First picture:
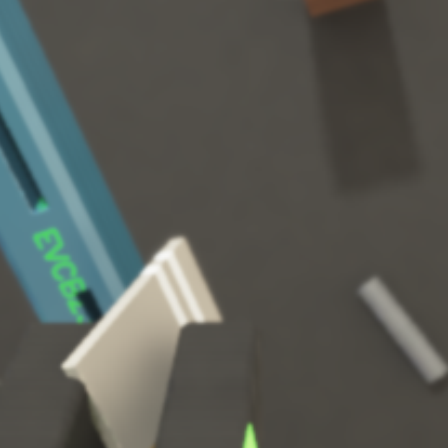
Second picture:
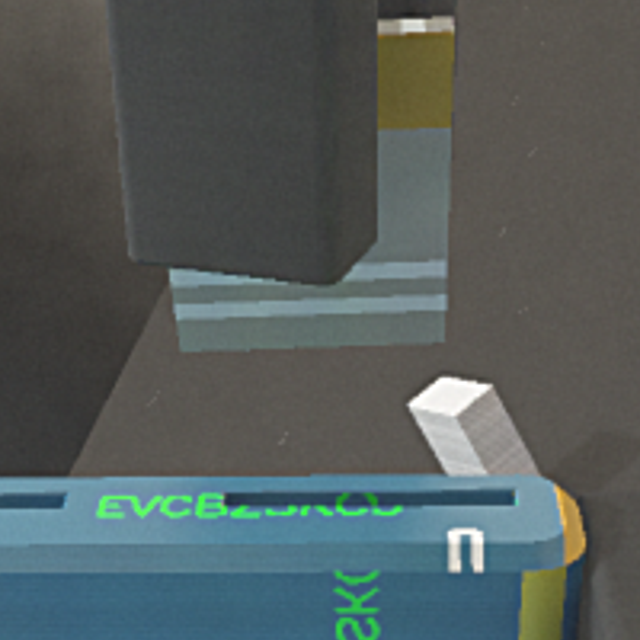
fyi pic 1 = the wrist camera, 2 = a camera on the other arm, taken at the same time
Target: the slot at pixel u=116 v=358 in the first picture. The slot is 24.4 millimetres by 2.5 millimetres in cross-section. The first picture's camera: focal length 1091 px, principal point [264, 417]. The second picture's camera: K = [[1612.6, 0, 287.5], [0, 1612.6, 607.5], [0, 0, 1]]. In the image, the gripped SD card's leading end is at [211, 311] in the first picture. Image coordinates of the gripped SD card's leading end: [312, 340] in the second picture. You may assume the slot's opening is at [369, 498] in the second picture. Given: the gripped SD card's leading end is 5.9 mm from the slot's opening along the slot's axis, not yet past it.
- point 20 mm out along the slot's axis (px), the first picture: [95, 429]
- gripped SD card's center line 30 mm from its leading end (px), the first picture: [119, 437]
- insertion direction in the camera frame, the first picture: [0.03, -0.54, 0.84]
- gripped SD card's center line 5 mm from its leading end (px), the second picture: [309, 299]
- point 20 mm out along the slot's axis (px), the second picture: [369, 272]
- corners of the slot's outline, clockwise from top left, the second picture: [225, 491], [514, 489], [517, 504], [223, 506]
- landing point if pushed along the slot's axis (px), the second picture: [313, 399]
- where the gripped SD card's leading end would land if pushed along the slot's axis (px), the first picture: [214, 293]
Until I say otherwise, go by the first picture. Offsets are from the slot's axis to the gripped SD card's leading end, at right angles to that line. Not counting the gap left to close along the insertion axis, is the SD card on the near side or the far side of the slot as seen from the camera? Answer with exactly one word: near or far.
near
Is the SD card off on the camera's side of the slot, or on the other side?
the camera's side
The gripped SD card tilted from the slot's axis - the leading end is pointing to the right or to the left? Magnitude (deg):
right, 16°
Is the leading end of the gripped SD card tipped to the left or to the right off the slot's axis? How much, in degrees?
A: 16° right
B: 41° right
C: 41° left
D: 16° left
A
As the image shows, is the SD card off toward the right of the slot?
Yes
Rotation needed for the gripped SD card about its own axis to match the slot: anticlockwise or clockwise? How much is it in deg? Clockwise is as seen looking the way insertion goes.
clockwise, 1°
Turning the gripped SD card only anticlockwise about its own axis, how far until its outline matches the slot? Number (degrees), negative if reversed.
-1
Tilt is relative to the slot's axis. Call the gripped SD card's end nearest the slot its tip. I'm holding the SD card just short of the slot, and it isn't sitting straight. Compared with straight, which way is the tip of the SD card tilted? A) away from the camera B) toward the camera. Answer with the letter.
B
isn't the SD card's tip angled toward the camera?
yes
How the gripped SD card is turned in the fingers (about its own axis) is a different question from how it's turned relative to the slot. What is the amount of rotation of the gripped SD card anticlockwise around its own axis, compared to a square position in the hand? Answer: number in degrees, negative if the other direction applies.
21
